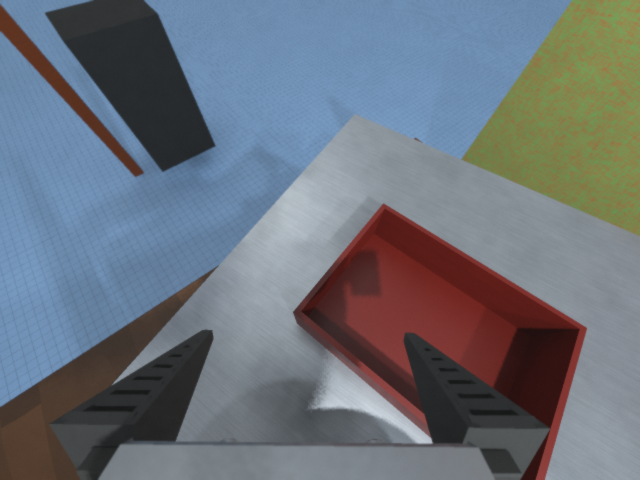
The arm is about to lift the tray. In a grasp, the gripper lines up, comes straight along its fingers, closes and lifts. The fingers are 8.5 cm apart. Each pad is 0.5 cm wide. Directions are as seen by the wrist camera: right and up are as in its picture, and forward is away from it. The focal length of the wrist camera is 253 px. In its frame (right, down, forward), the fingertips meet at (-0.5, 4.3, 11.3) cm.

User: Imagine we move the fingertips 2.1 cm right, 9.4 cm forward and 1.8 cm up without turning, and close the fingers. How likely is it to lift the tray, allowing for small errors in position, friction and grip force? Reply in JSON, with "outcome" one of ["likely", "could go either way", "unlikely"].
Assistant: {"outcome": "could go either way"}

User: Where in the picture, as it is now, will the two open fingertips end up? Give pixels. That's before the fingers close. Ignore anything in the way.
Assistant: (287, 269) and (391, 271)

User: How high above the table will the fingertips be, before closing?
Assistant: 3.5 cm

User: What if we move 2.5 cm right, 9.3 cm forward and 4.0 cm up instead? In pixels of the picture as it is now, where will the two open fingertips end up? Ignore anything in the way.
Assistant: (291, 241) and (396, 243)

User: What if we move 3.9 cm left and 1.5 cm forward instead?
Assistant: (147, 323) and (316, 325)

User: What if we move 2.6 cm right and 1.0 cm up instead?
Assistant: (271, 311) and (462, 314)

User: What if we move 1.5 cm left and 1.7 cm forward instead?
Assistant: (197, 321) and (363, 324)

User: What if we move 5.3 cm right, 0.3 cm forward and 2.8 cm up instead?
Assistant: (332, 270) and (516, 273)

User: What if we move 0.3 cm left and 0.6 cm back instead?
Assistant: (200, 339) and (402, 342)

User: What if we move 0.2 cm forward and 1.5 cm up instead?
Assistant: (215, 298) and (402, 301)

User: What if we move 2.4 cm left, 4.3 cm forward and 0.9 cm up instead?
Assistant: (203, 293) and (342, 296)
